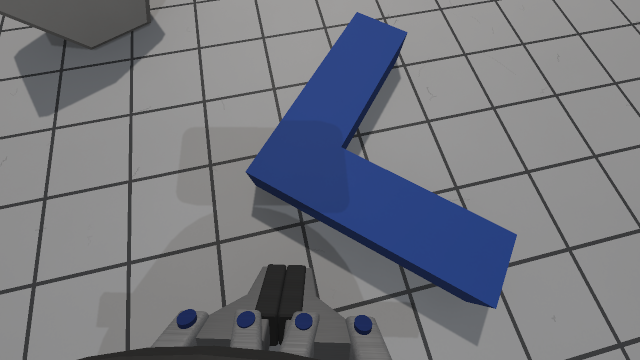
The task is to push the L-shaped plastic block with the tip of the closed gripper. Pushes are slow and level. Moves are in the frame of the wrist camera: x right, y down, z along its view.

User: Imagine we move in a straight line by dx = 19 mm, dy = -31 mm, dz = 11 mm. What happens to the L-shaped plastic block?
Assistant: It slides along with almost no turn.

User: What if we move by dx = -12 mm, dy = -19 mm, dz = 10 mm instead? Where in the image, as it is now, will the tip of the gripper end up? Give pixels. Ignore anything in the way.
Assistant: (259, 220)
